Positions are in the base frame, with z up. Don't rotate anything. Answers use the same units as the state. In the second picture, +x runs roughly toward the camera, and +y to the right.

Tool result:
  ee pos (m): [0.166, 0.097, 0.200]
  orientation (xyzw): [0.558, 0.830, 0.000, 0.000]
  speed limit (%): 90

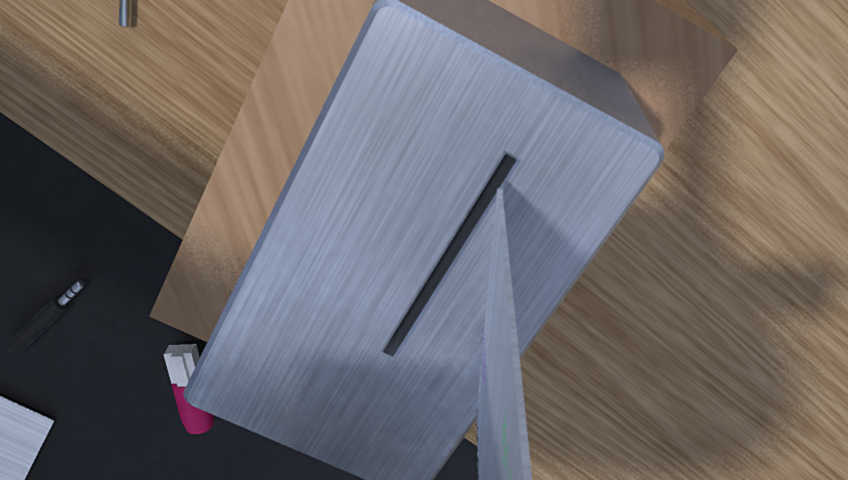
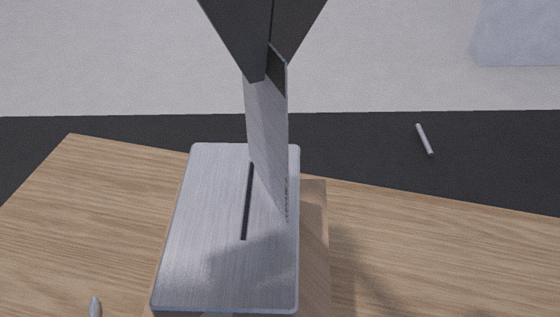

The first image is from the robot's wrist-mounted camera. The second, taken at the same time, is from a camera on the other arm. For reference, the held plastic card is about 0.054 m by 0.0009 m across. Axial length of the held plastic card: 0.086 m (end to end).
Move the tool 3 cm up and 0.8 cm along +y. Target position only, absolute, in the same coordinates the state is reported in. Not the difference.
[0.166, 0.105, 0.230]
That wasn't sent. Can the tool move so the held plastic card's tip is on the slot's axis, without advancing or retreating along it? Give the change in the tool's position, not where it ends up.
[-0.001, -0.011, 0.000]
